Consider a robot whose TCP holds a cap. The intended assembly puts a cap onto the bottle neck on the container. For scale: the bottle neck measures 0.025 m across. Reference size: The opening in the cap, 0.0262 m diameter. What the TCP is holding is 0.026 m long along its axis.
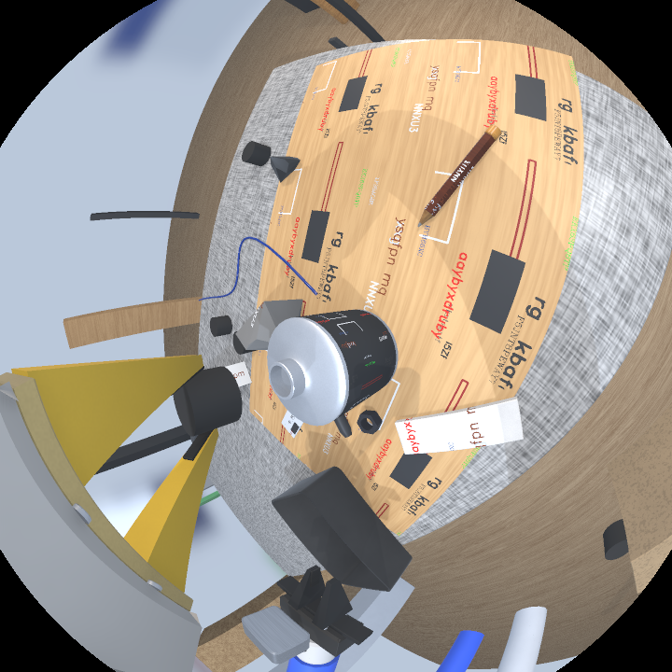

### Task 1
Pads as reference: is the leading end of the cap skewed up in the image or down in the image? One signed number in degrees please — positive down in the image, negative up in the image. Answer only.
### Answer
6

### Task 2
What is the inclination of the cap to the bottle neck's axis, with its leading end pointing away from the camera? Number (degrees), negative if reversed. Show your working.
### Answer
If it were straight, the cap would be seen about 69° from end-on
It's seen about 64° from end-on
Its back end leans 69 - 64 = 5° closer to the camera, so its leading end points farther from the camera
Final answer: 5

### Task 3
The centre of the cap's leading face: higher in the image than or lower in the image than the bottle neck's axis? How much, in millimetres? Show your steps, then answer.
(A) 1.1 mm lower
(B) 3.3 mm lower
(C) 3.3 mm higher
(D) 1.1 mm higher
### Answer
Leading end at [227, 394], bottle neck at [280, 381]
Gap along the axis ≈ 36.3 mm
Pushed straight on, it lands at [279, 376]
Its miss has a component of 5.3 px up in the image
Scale that way ≈ 1.62 px/mm
Offset = 5.3 / 1.62 = 3.3 mm
Final answer: C
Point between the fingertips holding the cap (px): [205, 396]
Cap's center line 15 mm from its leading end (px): [202, 400]
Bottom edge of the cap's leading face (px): [235, 421]
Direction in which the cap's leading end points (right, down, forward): [0.58, -0.12, 0.81]
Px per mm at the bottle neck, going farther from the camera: 0.9
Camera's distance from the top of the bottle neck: 15.2 cm
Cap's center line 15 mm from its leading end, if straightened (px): [202, 402]
